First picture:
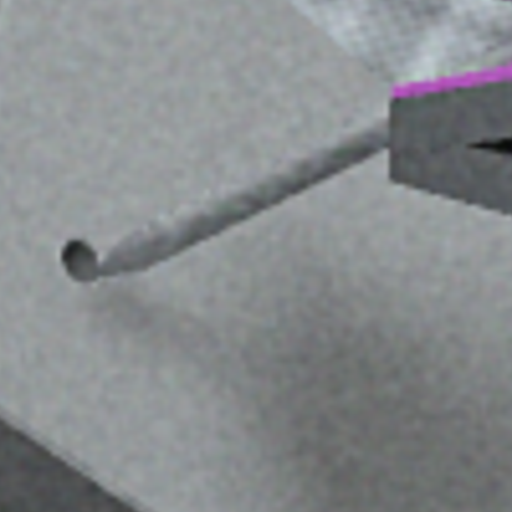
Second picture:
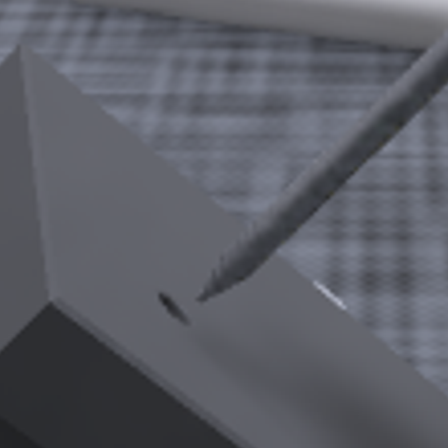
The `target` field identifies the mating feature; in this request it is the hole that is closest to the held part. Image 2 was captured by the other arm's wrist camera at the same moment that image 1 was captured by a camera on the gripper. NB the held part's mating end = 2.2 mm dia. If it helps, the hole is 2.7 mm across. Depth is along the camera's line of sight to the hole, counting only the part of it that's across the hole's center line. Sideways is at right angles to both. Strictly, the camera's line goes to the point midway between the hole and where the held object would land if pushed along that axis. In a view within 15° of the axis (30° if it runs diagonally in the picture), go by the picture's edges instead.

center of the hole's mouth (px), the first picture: [83, 261]
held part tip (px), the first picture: [94, 273]
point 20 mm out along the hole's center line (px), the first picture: [303, 148]
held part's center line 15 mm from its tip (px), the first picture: [259, 189]
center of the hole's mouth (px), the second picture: [175, 308]
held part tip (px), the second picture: [199, 301]
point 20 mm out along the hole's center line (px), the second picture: [404, 82]
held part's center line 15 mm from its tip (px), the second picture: [372, 130]
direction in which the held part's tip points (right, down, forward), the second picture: [-0.70, 0.67, 0.24]
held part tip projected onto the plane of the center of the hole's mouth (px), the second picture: [179, 321]
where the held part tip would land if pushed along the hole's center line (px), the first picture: [76, 283]
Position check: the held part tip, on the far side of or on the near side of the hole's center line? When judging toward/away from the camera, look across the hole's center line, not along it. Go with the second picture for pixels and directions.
near side
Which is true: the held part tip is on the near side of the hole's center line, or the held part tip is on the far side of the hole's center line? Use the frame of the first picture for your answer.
near side
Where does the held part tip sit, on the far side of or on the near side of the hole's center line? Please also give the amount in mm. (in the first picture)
1.3 mm to the near side
